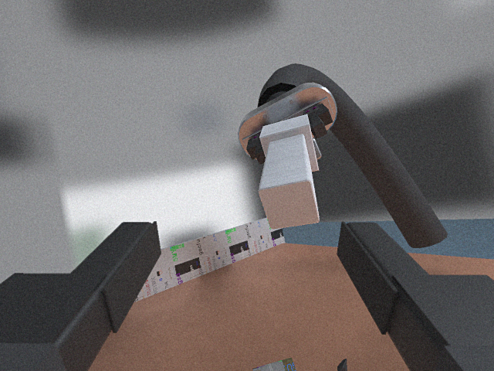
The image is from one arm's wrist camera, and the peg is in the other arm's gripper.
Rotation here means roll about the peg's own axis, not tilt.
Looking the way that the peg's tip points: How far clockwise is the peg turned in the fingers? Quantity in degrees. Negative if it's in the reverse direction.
-10

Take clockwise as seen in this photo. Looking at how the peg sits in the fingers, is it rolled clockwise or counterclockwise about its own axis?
Clockwise

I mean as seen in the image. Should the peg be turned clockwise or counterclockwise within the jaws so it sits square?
Counterclockwise
